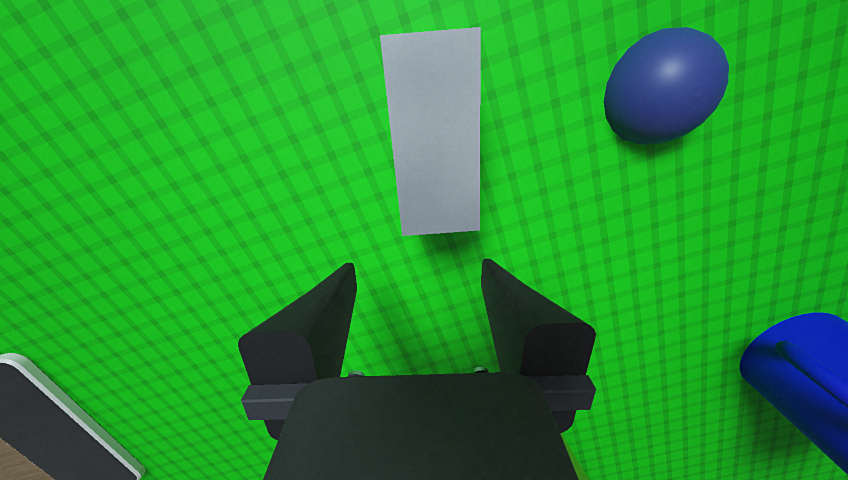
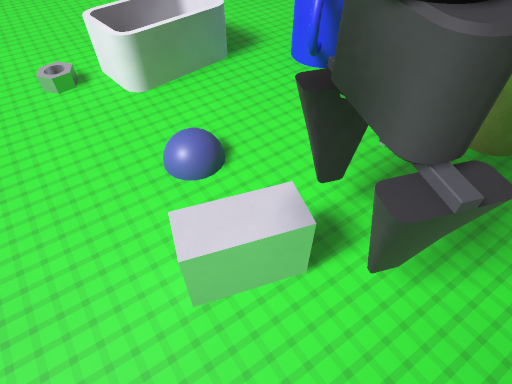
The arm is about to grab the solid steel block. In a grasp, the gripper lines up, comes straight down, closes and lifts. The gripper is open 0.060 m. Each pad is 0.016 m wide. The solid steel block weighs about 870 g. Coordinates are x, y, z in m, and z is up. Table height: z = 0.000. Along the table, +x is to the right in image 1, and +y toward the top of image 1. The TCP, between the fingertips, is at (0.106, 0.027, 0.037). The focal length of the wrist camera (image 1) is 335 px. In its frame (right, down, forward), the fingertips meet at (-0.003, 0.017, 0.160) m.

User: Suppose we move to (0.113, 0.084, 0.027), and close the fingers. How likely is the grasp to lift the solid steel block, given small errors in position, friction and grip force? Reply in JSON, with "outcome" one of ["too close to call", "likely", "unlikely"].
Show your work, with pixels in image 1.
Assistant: Open fingertips: (364, 152) and (504, 148)
Their height above the table: 0.027 m
Way in: clear.
The fingers overlap it by 0.022 m from their tips.
Width at the pads: 0.032 m
Once gripped, the pads press on it head-on.
Weight: about 870 g
Center of mass: (433, 134), 0.006 m horizontally from the middle of where it's gripped
The pads can hold that.
Answer: {"outcome": "likely"}
